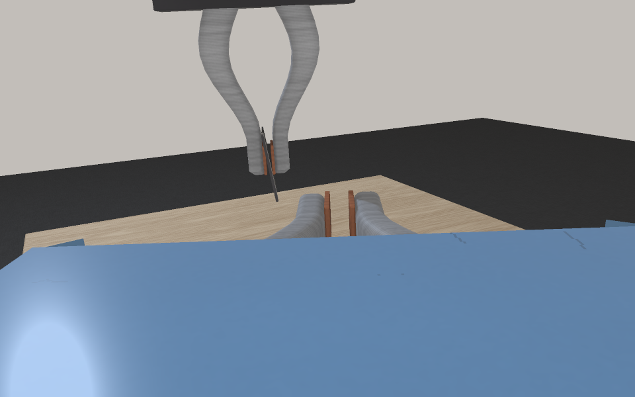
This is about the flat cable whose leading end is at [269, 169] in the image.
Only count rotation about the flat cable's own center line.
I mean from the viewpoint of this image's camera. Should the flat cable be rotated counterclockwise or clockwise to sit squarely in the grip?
Clockwise
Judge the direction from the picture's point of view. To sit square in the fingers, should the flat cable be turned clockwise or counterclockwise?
Clockwise
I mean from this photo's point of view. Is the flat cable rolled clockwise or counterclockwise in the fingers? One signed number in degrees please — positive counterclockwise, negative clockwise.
8.3
